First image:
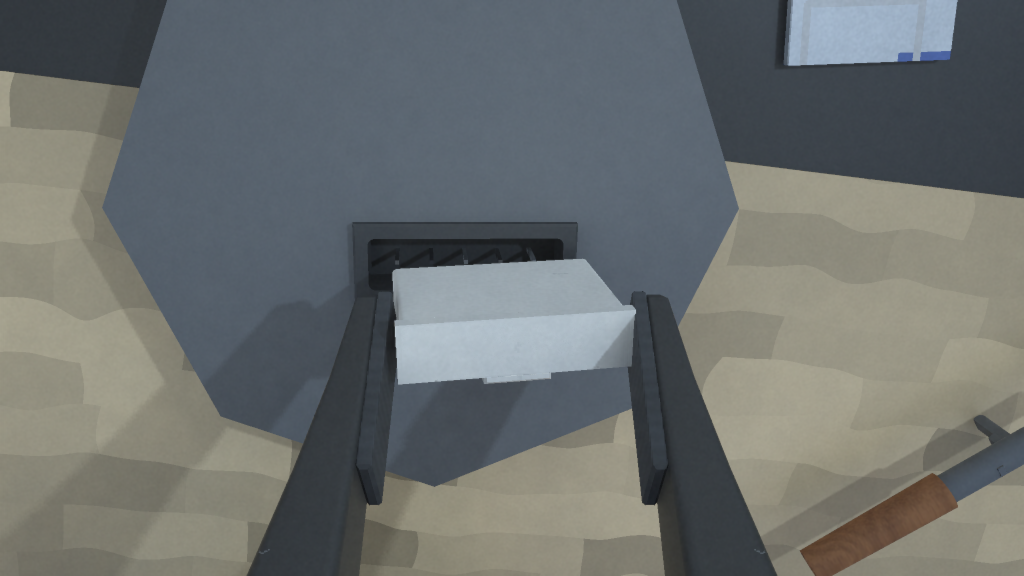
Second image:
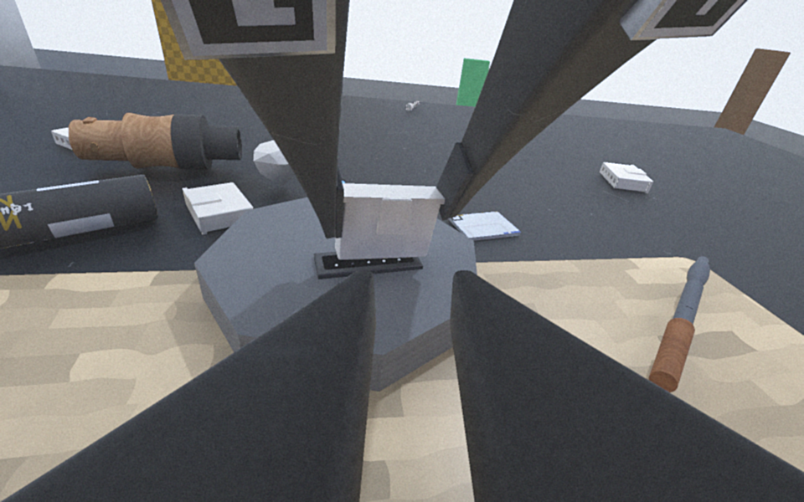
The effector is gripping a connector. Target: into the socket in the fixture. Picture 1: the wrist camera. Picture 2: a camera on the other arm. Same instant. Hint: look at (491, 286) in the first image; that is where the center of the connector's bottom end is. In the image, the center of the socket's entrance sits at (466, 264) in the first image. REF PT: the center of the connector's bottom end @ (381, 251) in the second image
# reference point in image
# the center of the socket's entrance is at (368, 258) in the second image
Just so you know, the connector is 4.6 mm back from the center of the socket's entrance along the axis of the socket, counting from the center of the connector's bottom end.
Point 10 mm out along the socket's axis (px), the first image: (469, 281)
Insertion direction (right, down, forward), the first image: [-0.10, -0.31, 0.95]
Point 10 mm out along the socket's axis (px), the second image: (369, 235)
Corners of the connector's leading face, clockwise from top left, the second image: (334, 245), (419, 243), (427, 256), (338, 260)
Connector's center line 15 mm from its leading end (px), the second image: (388, 215)
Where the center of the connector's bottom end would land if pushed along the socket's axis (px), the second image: (380, 261)
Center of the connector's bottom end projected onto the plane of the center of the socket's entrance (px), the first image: (489, 278)
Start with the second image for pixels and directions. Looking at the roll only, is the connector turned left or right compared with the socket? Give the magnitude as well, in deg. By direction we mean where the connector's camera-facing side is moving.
1° right
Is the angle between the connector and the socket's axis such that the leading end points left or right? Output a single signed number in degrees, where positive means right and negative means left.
-5
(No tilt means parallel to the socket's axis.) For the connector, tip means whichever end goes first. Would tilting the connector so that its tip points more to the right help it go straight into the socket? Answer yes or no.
yes
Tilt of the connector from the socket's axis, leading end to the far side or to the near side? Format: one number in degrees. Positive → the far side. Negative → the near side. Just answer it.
2
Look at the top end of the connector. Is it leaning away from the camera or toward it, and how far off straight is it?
Toward the camera, 2 degrees
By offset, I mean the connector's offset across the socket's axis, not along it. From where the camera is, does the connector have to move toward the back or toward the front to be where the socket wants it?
back
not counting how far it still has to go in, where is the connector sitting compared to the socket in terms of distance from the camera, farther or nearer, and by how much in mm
nearer, 1 mm
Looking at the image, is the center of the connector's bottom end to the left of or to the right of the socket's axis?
Right
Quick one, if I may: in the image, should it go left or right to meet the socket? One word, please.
left
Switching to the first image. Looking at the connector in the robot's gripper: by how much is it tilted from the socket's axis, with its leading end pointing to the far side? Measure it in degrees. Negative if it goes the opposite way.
-4
